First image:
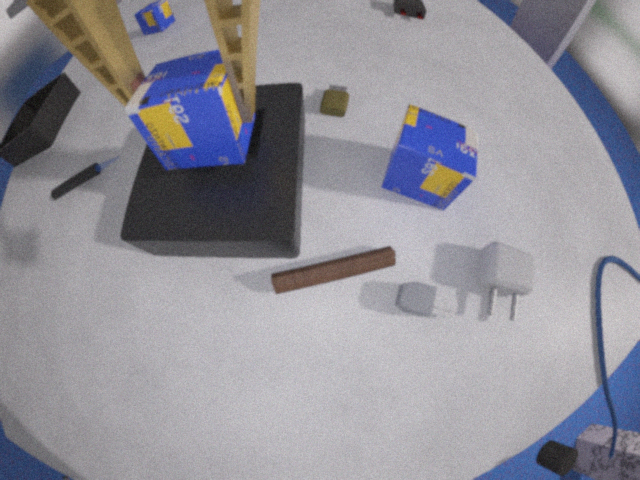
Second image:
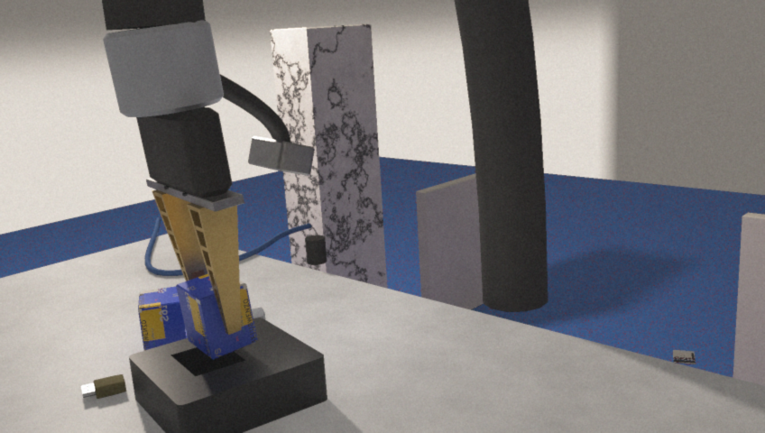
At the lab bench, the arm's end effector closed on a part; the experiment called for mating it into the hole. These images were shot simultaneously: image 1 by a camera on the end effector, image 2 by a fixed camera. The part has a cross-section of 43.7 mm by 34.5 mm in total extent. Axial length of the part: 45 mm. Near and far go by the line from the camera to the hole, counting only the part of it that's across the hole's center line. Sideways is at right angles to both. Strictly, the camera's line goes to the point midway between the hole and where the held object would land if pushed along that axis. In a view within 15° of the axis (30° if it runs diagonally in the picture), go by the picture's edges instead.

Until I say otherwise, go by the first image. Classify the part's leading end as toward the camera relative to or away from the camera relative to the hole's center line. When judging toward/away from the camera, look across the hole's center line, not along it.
toward

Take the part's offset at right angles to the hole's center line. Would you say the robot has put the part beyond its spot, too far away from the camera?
No
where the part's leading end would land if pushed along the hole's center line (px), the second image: (224, 353)
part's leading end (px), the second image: (222, 342)
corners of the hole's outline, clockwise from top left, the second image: (170, 355), (218, 340), (245, 360), (195, 376)
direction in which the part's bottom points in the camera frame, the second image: [0.13, 0.95, 0.28]
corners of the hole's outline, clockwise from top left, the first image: (195, 116), (265, 108), (257, 157), (180, 164)
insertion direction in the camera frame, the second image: [0.06, 0.97, 0.24]
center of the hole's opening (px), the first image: (222, 134)
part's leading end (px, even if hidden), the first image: (211, 141)
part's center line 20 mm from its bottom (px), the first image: (198, 114)

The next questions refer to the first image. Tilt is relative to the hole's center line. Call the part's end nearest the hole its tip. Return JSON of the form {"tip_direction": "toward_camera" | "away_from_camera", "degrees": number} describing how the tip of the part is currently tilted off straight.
{"tip_direction": "toward_camera", "degrees": 3.8}

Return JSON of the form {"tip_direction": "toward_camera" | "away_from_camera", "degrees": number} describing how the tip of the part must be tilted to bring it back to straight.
{"tip_direction": "away_from_camera", "degrees": 3.8}
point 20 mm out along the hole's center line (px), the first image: (211, 110)
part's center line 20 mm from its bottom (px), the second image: (217, 316)
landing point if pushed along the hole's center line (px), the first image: (216, 151)
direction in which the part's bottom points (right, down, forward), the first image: [0.00, 0.38, 0.93]
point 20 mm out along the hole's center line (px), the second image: (204, 331)
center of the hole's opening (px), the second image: (207, 357)
